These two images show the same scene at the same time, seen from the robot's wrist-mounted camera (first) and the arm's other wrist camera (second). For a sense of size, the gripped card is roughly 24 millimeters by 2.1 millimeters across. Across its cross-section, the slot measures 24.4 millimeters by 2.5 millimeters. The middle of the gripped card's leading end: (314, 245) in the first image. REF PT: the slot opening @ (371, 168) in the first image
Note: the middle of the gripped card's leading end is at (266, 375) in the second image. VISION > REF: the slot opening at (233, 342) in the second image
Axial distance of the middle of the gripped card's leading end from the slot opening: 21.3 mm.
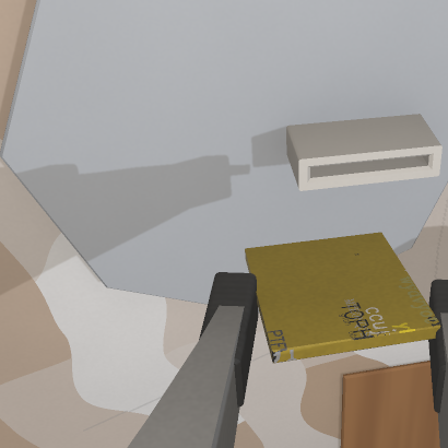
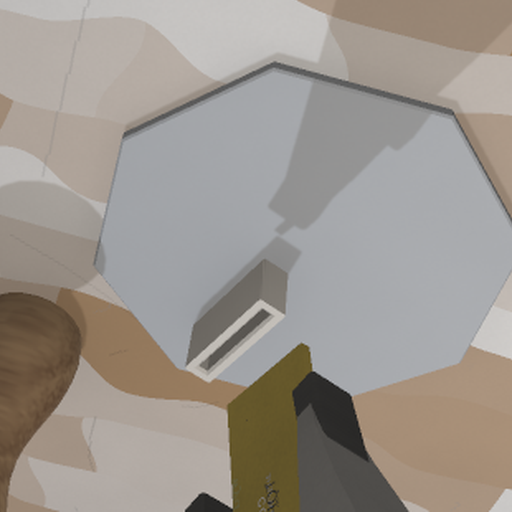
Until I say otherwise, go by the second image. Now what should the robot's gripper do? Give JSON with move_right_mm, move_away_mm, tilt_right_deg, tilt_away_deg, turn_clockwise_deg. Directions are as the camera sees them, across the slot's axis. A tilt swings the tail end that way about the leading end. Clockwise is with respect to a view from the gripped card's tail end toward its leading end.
{"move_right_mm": -7.8, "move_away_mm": 13.8, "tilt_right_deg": -9, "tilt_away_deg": -6, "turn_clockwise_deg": 0}

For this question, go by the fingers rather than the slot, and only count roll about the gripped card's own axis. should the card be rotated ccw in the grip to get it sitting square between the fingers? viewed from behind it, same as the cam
no

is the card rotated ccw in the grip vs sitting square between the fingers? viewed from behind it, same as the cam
yes
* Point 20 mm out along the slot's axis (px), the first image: (400, 225)
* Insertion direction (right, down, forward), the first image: [-0.25, -0.56, 0.79]
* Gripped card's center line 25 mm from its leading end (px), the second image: (278, 492)
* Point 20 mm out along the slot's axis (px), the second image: (224, 412)
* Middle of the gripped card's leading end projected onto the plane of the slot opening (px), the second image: (273, 302)
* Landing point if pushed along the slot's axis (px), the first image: (292, 180)

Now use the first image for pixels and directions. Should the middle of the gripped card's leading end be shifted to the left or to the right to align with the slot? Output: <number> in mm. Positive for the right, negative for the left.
+15.2

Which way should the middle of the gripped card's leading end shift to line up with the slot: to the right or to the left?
Right
